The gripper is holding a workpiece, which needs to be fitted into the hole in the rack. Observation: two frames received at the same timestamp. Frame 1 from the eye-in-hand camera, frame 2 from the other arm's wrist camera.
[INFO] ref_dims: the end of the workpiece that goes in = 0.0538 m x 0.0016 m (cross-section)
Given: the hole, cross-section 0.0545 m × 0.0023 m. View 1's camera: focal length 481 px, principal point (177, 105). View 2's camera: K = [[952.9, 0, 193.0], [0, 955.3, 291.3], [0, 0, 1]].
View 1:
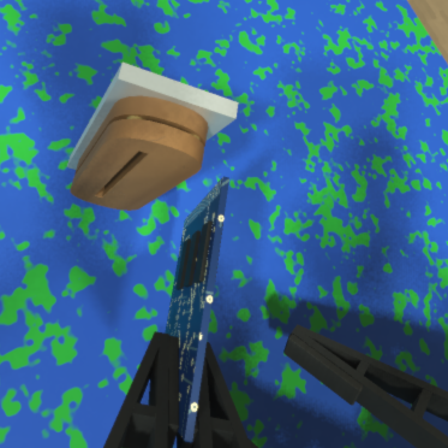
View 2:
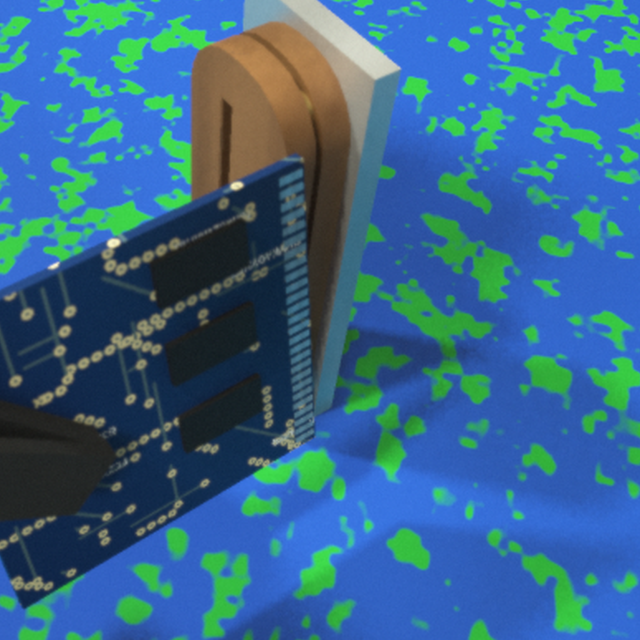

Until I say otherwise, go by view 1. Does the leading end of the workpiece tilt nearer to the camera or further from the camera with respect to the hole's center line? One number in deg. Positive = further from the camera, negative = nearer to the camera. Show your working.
If it were straight, the workpiece would be seen about 75° from end-on
It's seen about 75° from end-on
Its rear end leans 75 - 75 = 0°
=> 0
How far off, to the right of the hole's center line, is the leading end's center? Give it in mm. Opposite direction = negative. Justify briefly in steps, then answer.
Leading end at (203, 201), hole at (117, 178)
Gap along the axis ≈ 1.5 mm
Pushed straight in, it lands at (204, 196)
Its miss has a component of 88.7 px to the right
Scale that way ≈ 3.47 px/mm
Offset = 88.7 / 3.47 = 25.6 mm
=> 25.6
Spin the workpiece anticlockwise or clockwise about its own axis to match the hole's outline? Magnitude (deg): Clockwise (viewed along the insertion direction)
11 deg clockwise
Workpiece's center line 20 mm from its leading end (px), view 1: (191, 274)
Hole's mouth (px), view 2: (221, 234)
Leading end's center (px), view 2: (307, 312)
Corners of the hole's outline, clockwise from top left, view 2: (222, 99), (231, 108), (221, 338), (214, 330)
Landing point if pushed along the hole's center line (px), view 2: (315, 307)
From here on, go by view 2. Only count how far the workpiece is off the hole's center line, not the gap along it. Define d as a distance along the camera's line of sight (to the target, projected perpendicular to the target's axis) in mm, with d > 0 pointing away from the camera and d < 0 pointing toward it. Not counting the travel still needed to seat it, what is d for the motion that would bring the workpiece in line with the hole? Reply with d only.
19.5
